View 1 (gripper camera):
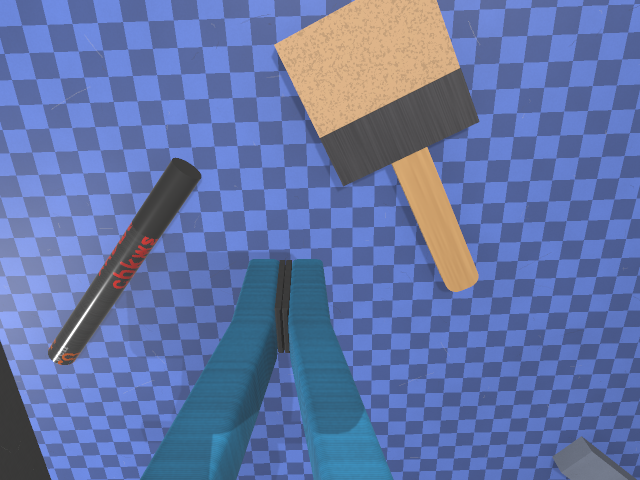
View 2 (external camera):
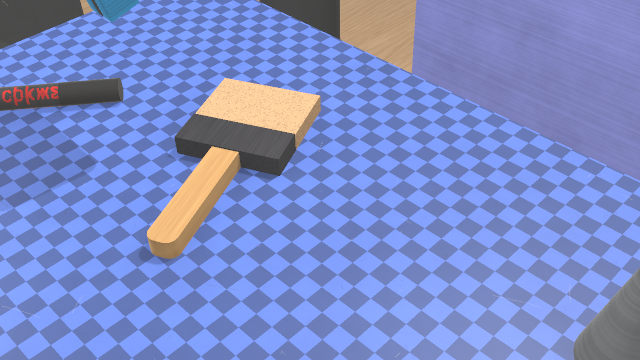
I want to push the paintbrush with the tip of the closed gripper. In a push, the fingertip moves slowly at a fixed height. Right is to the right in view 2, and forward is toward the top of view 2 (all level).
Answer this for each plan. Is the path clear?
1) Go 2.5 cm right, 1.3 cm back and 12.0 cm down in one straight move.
No
